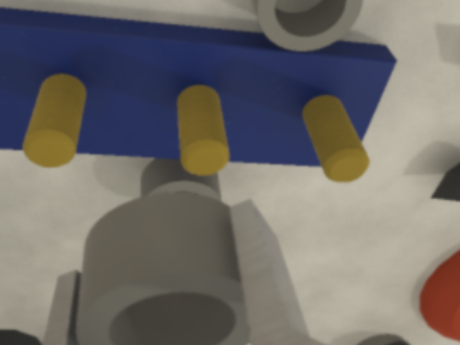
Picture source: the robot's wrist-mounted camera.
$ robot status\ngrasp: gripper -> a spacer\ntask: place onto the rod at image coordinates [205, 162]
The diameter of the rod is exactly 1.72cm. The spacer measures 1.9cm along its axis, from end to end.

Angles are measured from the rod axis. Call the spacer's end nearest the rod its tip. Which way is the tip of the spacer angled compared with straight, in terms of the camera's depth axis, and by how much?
Toward the camera, 2°
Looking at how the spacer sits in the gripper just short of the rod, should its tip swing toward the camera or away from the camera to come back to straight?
Its tip should swing 2° away from the camera.
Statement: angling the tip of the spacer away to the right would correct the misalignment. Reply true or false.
true
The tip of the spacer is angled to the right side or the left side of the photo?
It is angled to the left side.
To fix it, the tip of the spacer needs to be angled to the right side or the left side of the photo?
It needs to be angled to the right side.
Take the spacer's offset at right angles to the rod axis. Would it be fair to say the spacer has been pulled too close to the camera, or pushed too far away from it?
pulled
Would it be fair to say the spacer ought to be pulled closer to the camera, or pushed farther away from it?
pushed
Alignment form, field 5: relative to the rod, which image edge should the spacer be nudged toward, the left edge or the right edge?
Right edge
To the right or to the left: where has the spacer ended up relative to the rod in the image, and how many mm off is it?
To the left, 12.3 mm
